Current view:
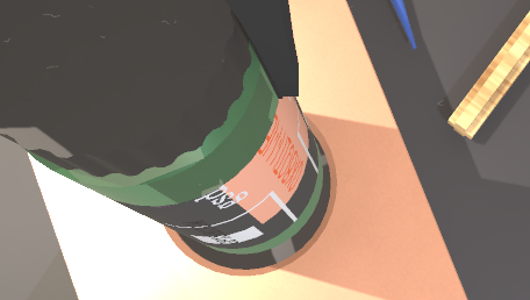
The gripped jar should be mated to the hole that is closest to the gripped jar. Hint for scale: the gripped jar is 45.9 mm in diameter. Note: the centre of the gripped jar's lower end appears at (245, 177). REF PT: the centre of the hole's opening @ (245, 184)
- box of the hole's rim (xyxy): [161, 101, 330, 269]
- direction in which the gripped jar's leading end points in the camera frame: [0.03, 0.15, 0.99]
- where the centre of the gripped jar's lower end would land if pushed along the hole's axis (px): (248, 179)
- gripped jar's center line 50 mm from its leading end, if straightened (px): (194, 139)
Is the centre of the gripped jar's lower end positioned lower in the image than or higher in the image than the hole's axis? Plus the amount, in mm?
higher, 1.6 mm
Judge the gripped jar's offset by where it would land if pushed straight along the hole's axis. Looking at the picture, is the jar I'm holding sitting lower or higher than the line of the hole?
higher
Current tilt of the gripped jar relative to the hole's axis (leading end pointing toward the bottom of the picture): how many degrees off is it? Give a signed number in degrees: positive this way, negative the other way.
3
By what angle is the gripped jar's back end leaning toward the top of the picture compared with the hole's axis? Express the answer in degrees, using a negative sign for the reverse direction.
3
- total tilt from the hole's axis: 3 degrees
